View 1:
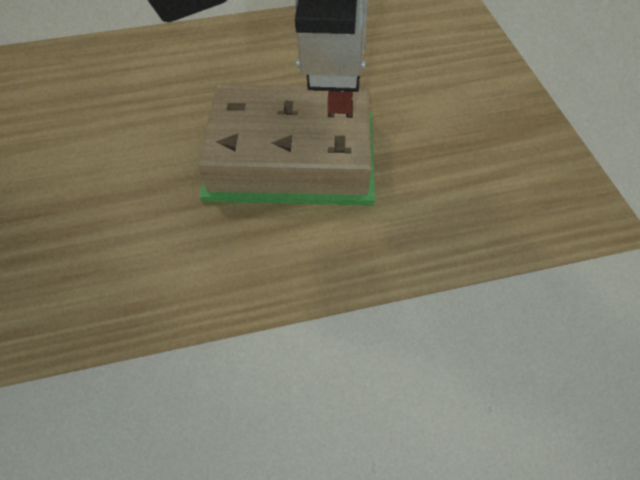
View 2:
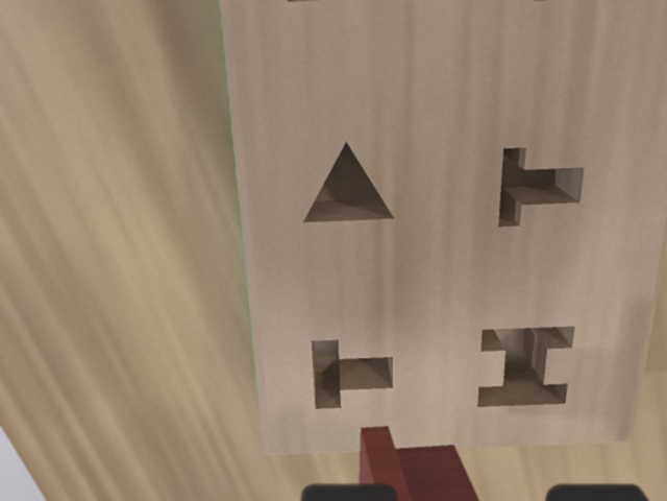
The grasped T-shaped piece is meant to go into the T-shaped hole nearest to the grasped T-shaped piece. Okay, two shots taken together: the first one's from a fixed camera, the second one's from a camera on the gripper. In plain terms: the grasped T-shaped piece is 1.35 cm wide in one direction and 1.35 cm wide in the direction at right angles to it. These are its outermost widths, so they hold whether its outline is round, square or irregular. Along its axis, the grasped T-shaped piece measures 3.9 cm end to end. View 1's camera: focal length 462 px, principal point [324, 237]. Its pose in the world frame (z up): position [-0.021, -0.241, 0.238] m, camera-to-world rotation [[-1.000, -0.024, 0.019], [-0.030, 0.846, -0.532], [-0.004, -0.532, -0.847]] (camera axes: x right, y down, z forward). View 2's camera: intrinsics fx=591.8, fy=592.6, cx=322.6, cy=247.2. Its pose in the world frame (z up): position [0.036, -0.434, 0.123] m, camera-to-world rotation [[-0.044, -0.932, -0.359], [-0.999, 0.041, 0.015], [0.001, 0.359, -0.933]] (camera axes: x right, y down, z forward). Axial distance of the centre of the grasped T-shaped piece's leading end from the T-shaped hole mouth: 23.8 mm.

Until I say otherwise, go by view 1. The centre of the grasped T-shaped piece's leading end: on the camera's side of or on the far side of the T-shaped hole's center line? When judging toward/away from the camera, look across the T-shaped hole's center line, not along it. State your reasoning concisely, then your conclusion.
View 1: leading end at [340, 106], T-shaped hole at [339, 144]
View 2: leading end at [406, 463], T-shaped hole at [353, 374]
Let g be the gap along the axis, d the offset away from view 1's camera, and s the offset to the right in view 1
s ≈ -0.5 mm
In view 1 it looks 21.0 mm out along the axis: 0.69 g + 0.72 d = 21.0
In view 2 it looks 6.4 mm across the axis (right is positive): 1.0 d - 0.06 s = 6.4
Solving: g = 23.8 mm, d = 6.4 mm
Answer: far side
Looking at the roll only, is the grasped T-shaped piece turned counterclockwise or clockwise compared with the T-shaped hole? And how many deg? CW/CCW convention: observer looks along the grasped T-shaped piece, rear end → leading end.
3 degrees clockwise
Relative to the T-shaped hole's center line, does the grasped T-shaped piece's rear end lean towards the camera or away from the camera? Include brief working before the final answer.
Leading end at [340, 106]
10 mm back along its center line: [340, 91]
If it were straight, that would be at [340, 92]
The difference has a component of 1.2 px away from the camera
At about 1.23 px/mm, that's 1.2 / 1.23 = 1.0 mm
Its rear end leans asin(1.0 / 10) = 6° that way, so its leading end points towards the camera
Answer: away
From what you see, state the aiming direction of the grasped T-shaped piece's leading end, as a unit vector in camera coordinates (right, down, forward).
[0.00, 0.61, 0.79]
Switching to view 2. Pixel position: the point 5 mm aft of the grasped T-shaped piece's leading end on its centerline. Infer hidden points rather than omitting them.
[414, 489]
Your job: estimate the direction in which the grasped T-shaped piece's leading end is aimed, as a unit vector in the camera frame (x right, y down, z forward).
[-0.09, -0.35, 0.93]
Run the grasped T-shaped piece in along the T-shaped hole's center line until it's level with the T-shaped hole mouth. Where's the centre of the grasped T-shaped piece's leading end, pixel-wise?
[388, 371]
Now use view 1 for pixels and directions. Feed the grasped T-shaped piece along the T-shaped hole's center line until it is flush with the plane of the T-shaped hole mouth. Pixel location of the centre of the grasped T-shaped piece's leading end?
[339, 136]
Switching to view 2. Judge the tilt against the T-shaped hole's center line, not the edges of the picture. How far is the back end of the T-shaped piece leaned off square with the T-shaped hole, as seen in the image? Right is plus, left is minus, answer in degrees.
5°
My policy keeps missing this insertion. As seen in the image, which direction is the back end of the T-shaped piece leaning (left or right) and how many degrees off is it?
Right, 5 degrees
